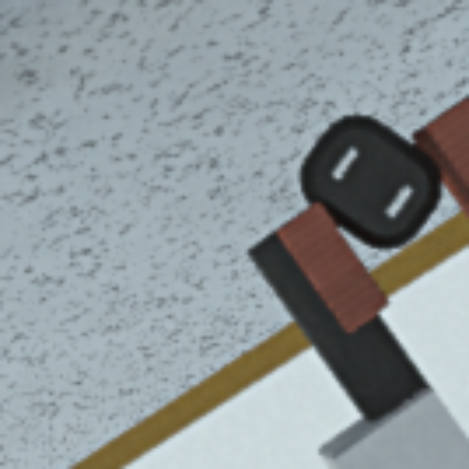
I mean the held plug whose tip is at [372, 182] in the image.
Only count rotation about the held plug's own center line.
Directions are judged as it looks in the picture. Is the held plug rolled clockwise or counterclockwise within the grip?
counterclockwise
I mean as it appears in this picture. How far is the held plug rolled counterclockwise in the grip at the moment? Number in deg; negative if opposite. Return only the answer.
19.5
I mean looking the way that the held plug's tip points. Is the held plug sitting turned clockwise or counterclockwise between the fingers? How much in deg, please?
clockwise, 19.5 degrees
